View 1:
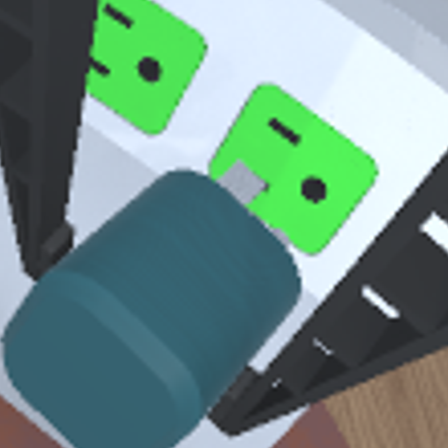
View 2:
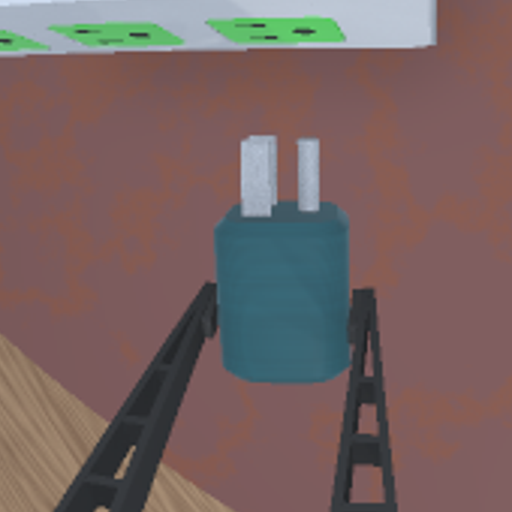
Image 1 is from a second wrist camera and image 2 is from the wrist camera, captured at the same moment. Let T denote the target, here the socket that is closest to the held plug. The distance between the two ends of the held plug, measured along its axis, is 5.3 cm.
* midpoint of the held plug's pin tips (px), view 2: (281, 137)
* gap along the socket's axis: 24.3 mm
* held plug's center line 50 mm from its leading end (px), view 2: (288, 349)
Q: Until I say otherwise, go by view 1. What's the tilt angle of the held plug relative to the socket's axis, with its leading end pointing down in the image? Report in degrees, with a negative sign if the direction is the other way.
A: -8
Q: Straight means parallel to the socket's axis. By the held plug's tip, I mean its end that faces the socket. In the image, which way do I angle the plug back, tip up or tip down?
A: Tip down
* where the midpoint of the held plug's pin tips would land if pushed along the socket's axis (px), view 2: (285, 30)
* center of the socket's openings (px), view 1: (289, 171)
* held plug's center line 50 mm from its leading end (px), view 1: (95, 376)
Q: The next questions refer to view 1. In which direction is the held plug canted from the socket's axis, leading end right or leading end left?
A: right
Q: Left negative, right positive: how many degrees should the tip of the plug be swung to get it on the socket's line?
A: -4°
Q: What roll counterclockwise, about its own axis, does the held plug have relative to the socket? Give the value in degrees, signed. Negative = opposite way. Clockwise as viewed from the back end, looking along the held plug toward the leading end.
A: -7
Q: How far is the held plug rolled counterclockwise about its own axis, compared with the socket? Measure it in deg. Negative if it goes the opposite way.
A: -7
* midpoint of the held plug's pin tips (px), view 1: (254, 215)
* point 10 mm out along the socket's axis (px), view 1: (272, 187)
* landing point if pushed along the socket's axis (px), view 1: (299, 172)
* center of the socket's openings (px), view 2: (278, 31)
